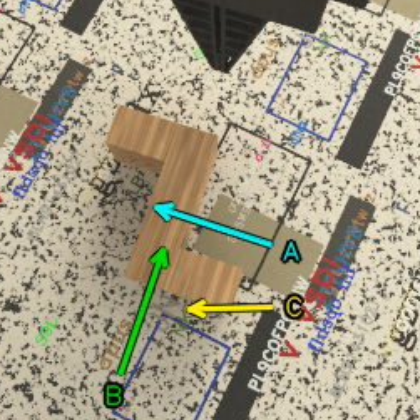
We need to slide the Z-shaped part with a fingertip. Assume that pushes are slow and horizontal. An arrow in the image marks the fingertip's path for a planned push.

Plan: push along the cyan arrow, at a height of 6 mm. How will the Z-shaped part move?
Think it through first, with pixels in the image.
The push goes from [269, 244] to [157, 207].
In the image, it goes mostly left.
The center of mass is at [174, 210]. Projected to the push's height, it's at [176, 214].
The push's line passes through the center of mass.
Pushing left, through the center of mass, slides it with almost no turn.
Answer: It slides along with almost no turn.
